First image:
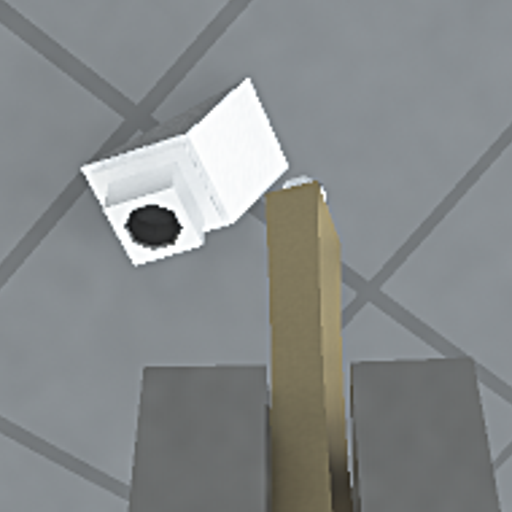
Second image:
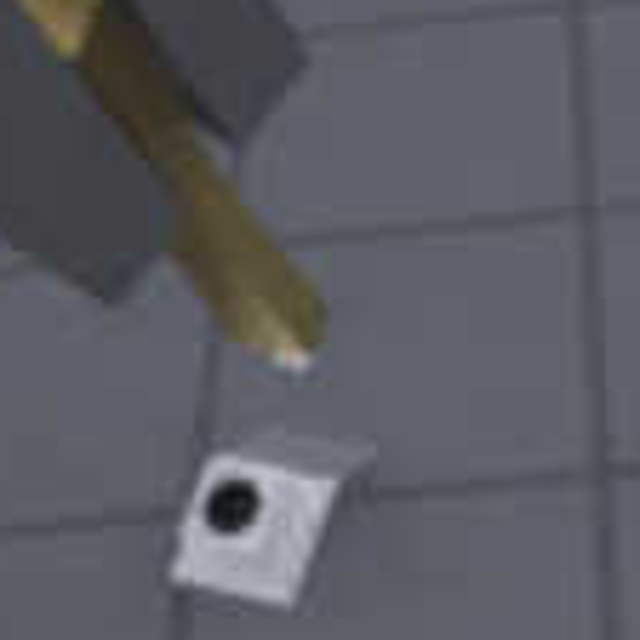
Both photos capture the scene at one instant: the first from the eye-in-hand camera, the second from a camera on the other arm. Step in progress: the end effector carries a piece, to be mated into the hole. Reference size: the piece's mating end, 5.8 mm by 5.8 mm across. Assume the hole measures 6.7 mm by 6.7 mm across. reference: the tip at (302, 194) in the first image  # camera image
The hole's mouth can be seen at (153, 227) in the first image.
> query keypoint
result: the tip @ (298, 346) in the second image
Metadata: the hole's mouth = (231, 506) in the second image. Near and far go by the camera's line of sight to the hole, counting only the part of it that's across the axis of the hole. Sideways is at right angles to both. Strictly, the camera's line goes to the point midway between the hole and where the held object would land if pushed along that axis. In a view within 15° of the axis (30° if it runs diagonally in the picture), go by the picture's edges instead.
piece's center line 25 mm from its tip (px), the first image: (306, 321)
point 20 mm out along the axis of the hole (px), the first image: (140, 325)
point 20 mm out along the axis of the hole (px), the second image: (162, 436)
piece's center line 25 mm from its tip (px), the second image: (218, 242)
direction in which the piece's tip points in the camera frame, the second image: [0.24, 0.37, 0.90]
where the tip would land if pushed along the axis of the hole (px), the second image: (301, 350)
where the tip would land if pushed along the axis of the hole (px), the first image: (302, 190)
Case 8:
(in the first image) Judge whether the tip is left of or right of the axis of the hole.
right
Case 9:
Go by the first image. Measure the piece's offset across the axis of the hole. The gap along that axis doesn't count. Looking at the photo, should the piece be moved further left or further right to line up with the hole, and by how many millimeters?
Further left, 19.4 mm
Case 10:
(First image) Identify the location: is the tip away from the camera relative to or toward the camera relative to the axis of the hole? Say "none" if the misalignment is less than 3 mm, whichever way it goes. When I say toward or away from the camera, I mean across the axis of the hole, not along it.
toward
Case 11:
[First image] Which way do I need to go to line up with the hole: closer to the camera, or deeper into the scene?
Deeper into the scene.
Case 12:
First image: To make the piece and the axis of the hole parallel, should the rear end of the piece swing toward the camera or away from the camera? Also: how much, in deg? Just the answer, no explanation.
0.0 degrees
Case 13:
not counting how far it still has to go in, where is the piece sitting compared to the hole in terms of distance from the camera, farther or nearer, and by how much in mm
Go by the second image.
farther, 10.2 mm
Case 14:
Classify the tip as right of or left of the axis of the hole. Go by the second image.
right
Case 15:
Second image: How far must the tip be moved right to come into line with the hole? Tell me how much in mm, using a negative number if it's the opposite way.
-18.1
